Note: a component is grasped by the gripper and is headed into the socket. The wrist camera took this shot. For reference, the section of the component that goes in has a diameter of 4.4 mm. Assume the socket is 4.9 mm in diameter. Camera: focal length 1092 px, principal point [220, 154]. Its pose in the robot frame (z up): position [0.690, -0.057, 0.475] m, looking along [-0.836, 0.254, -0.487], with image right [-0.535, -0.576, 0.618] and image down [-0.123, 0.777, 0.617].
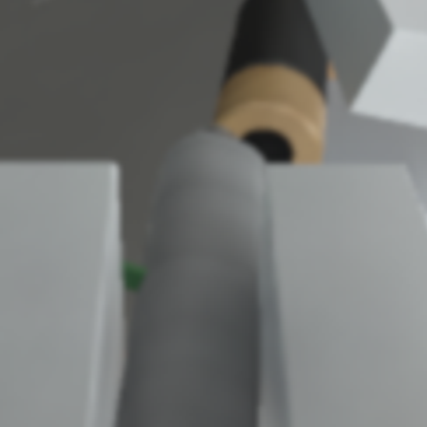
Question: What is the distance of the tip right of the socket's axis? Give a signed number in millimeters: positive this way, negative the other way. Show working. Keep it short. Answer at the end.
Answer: Tip at [214, 145], socket at [264, 152]
Gap along the axis ≈ 2.1 mm
Pushed straight in, it lands at [217, 130]
Its miss has a component of 50.4 px left
Scale that way ≈ 11.67 px/mm
Offset = 50.4 / 11.67 = 4.3 mm
Answer: -4.3
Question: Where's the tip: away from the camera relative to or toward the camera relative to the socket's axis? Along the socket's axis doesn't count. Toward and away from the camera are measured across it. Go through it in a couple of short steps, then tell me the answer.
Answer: Tip at [214, 145], socket at [264, 152]
Gap along the axis ≈ 2.1 mm
Pushed straight in, it lands at [217, 130]
Its miss has a component of 12.8 px toward the camera
Scale that way ≈ 9.54 px/mm
Offset = 12.8 / 9.54 = 1.3 mm
Answer: Toward
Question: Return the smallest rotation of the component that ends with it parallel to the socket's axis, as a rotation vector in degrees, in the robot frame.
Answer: [-2, 3, 1]
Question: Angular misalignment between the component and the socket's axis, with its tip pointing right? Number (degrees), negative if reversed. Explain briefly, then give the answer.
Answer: Tip at [214, 145]
20 mm back along its center line: [197, 311]
If it were straight, that would be at [178, 309]
The difference has a component of 18.7 px right
At about 14.5 px/mm, that's 18.7 / 14.5 = 1.3 mm
Its tail end leans asin(1.3 / 20) = 4° that way, so its tip points left
Answer: -4
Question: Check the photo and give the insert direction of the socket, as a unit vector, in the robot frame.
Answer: [-0.67, -0.31, -0.68]
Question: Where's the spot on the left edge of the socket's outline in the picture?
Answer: [236, 147]
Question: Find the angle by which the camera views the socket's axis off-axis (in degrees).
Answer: 36°
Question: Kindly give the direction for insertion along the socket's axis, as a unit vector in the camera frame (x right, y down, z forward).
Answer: [0.12, -0.58, 0.81]
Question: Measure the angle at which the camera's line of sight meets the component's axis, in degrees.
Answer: 35°
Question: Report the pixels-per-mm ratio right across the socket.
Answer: 11.6
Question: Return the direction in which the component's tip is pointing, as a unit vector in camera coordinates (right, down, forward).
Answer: [0.05, -0.58, 0.81]
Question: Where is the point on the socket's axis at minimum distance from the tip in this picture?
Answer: [262, 167]
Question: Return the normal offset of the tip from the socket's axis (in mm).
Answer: 4.5 mm
